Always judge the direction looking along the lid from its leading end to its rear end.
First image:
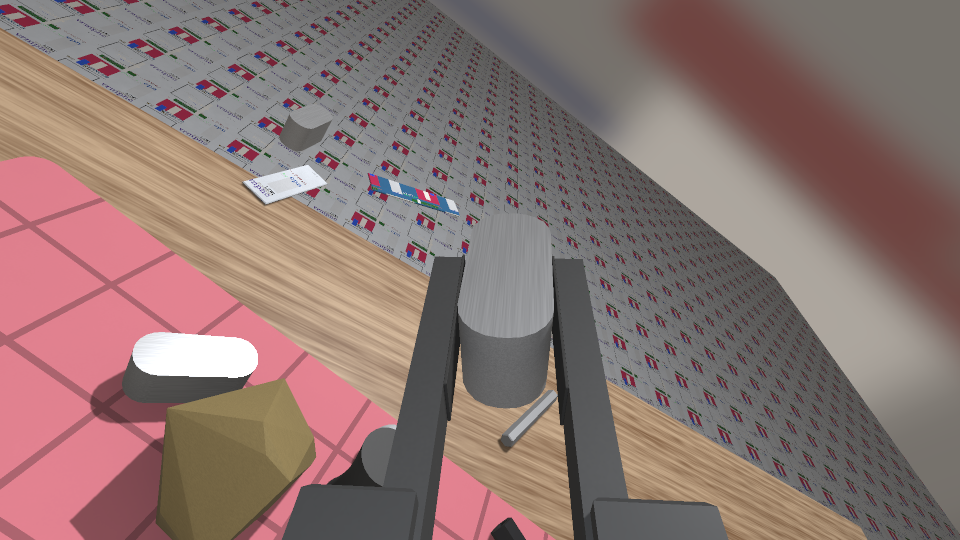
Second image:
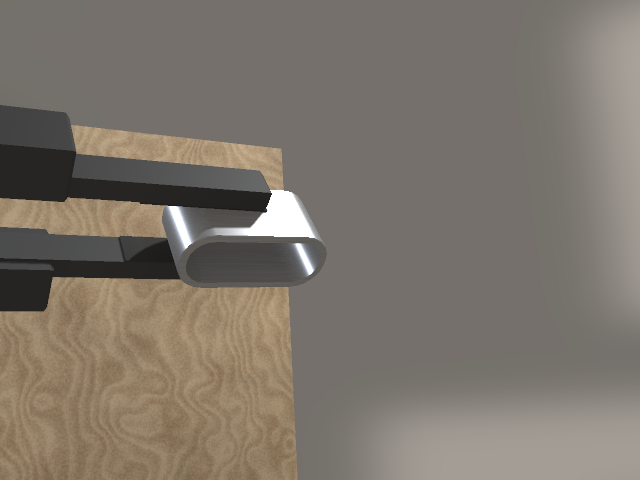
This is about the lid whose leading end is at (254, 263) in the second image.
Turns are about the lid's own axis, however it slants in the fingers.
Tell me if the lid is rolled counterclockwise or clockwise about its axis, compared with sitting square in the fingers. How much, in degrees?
2 degrees counterclockwise
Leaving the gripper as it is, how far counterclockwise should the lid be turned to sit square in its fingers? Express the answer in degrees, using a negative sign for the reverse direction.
-2
